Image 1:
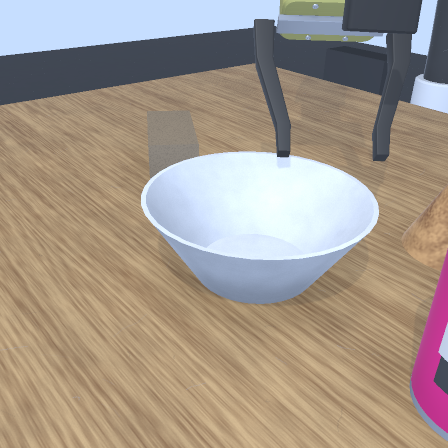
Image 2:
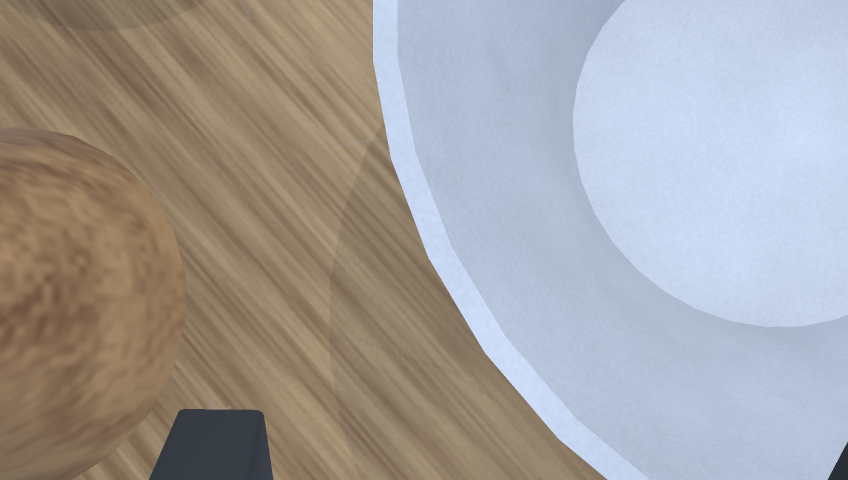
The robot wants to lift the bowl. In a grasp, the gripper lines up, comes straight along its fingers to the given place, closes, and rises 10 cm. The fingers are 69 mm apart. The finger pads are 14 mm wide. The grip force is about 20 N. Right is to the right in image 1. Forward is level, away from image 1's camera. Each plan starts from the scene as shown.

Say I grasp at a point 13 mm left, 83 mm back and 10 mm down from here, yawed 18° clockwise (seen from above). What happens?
It swings in the fingers, since they grip too far from its center of mass.

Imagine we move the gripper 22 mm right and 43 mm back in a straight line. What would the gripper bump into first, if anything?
Nothing
